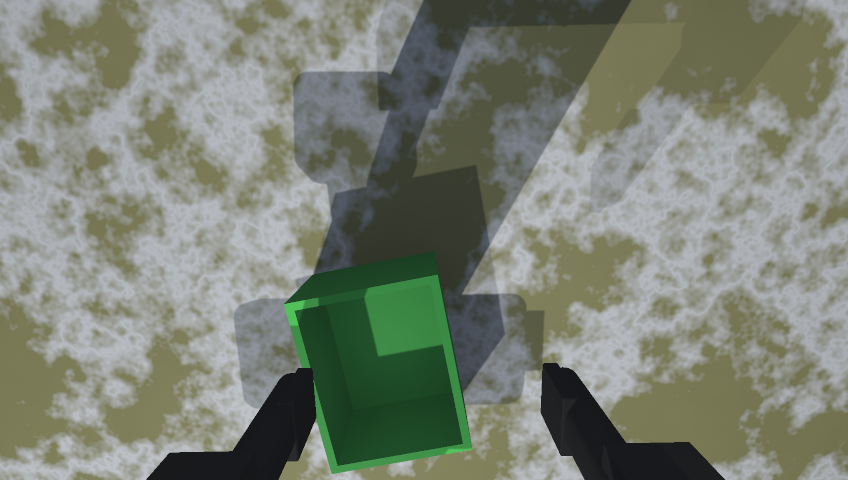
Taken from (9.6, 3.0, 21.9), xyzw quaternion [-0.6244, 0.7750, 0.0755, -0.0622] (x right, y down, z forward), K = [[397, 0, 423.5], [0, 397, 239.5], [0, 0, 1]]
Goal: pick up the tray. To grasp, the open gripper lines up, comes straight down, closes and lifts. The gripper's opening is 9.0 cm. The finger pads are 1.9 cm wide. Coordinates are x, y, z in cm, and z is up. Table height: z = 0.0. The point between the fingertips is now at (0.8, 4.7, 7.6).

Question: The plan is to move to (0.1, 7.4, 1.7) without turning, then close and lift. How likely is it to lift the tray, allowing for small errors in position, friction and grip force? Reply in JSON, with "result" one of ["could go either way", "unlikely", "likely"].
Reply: {"result": "likely"}

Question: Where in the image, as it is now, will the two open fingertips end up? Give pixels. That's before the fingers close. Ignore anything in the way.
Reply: (299, 352) and (463, 348)

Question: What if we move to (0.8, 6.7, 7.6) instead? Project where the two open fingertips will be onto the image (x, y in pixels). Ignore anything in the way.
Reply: (266, 402) and (491, 398)

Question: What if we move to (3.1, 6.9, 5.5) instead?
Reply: (264, 328) and (469, 324)
